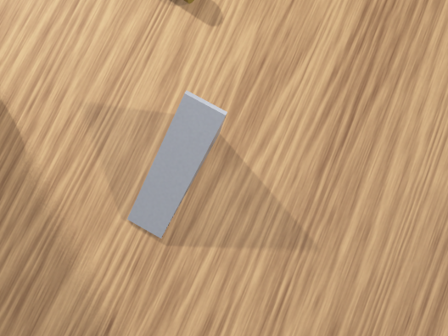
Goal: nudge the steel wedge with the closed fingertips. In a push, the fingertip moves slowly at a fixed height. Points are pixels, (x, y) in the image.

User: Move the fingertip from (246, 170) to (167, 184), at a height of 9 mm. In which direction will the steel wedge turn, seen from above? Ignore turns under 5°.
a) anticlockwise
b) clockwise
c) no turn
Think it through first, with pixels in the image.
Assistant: In the image, it goes mostly left.
The center of mass is at (182, 156).
The push's line passes below the center of mass.
Pushing left, below the center of mass, turns it clockwise.
Answer: b
